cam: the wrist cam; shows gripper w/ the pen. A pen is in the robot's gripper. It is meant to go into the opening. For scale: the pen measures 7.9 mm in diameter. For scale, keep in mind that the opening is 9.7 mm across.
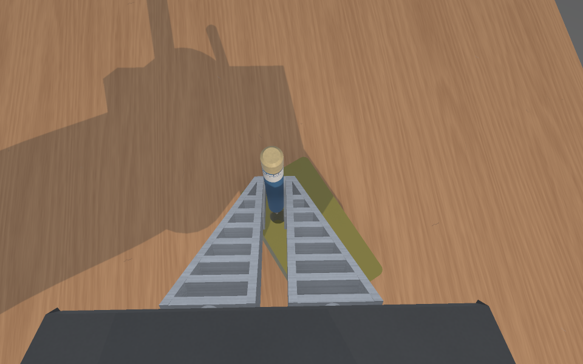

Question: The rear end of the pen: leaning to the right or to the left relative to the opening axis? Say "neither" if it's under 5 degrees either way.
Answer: neither

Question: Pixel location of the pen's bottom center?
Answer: [276, 213]

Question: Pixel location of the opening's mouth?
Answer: [278, 215]

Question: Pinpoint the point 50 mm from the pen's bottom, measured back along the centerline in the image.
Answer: [274, 187]

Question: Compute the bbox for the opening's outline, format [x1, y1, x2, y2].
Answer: [269, 207, 286, 223]

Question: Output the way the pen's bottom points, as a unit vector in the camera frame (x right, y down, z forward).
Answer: [-0.02, 0.30, 0.95]

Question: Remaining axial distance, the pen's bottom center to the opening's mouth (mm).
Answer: Unclear when looking along the axis: probably 0 to 12 mm. A look from the side would settle it.

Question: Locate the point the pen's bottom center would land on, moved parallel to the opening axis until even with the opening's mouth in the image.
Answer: [276, 215]
